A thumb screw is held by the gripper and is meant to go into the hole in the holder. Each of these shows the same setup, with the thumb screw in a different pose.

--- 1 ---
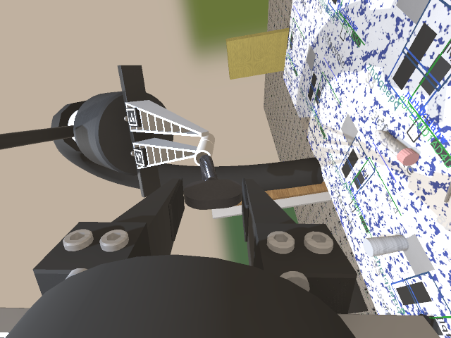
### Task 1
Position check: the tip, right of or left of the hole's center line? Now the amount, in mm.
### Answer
2.1 mm right
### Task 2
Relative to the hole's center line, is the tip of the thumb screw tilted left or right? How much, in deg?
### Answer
10.0° left
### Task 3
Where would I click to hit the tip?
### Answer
(205, 160)
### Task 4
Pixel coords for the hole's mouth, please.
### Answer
(202, 158)

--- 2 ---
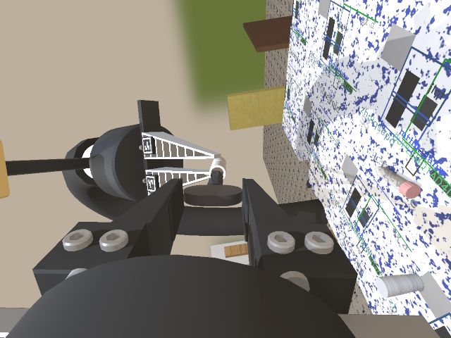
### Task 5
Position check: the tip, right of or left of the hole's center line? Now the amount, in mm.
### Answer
0.1 mm right
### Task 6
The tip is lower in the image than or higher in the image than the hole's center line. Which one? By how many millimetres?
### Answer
0.0 mm
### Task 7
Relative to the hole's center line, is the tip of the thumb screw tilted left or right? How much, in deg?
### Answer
0.1° right
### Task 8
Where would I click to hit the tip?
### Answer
(216, 176)
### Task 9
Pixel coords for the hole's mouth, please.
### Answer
(217, 173)

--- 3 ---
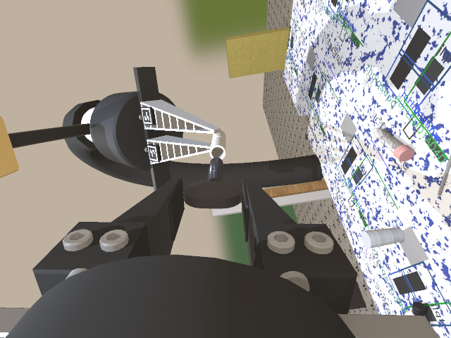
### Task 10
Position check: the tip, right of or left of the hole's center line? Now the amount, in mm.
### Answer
0.1 mm right
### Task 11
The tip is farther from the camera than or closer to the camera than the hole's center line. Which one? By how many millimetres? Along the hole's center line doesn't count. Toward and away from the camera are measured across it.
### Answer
0.0 mm
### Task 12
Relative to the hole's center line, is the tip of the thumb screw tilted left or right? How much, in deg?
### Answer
0.3° right
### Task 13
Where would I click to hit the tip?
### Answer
(216, 163)
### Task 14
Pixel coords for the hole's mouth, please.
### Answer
(217, 152)
